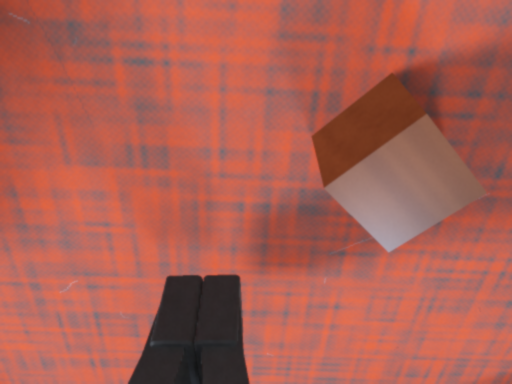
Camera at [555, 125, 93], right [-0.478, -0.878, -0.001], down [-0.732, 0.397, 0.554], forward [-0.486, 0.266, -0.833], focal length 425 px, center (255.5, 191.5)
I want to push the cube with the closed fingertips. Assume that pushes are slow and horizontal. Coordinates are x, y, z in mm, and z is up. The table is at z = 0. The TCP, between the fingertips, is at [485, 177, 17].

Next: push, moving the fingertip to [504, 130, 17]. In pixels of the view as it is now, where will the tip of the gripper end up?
[349, 178]

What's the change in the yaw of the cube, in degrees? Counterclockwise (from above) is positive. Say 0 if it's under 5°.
-42

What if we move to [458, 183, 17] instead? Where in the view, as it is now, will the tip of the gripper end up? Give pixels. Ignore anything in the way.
[240, 365]

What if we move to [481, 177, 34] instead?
[210, 371]

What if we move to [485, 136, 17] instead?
[354, 247]

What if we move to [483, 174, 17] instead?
[223, 305]

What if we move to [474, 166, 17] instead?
[265, 317]

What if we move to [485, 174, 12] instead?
[220, 285]
